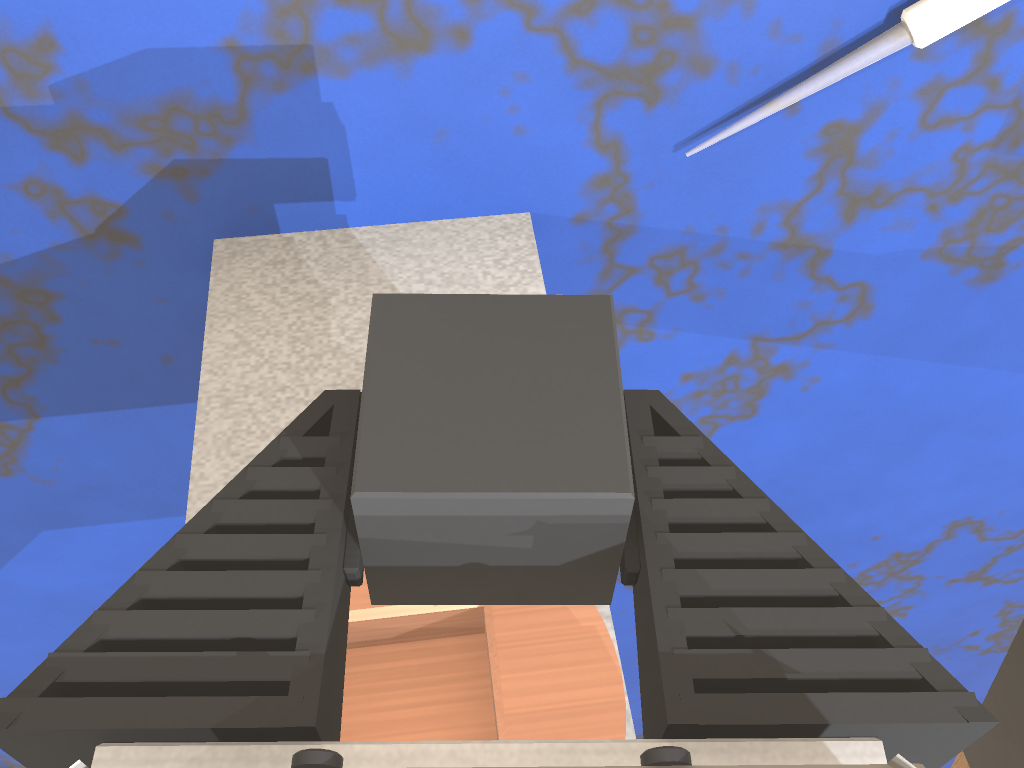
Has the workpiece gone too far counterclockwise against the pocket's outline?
No
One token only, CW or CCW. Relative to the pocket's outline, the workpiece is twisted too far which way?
CW
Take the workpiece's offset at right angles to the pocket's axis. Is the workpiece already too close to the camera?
No
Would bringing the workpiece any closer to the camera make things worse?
No
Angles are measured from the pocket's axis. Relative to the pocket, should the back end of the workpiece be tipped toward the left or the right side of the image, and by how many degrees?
Toward the left side, 1.6 degrees
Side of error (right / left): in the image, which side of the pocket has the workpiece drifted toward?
Right
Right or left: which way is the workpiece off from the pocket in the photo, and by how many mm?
Right, 21 mm
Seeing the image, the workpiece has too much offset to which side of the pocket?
The right
